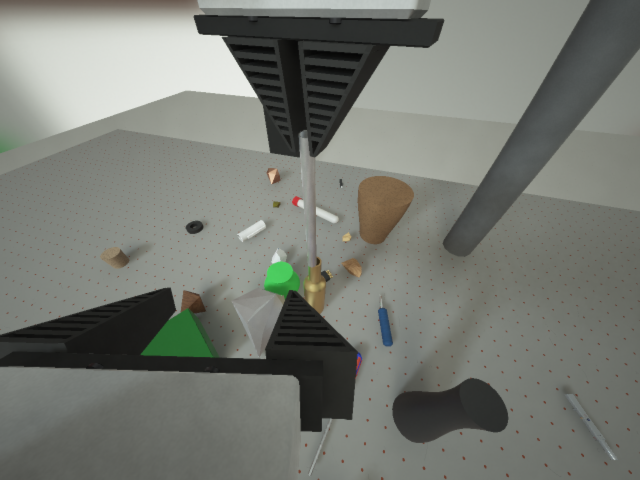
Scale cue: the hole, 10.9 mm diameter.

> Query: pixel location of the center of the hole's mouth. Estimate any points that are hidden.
(314, 261)

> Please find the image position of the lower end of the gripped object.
(312, 263)

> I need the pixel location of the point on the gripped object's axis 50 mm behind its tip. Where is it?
(310, 232)

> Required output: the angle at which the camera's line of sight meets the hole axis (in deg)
37°

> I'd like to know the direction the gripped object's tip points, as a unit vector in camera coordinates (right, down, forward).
[0.01, 0.61, 0.79]

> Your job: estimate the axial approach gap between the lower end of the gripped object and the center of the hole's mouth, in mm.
5.3 mm

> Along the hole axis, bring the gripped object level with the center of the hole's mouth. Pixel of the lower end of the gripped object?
(312, 266)

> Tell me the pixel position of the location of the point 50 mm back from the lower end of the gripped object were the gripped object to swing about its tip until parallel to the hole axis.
(311, 228)

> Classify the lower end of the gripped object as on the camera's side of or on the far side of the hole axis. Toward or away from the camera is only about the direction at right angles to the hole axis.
Camera's side

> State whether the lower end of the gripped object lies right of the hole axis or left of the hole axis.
Left

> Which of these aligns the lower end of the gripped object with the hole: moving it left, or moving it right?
Right

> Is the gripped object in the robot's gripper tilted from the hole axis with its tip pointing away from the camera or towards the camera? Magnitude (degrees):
Away, 5°

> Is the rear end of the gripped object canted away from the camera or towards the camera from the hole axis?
Towards
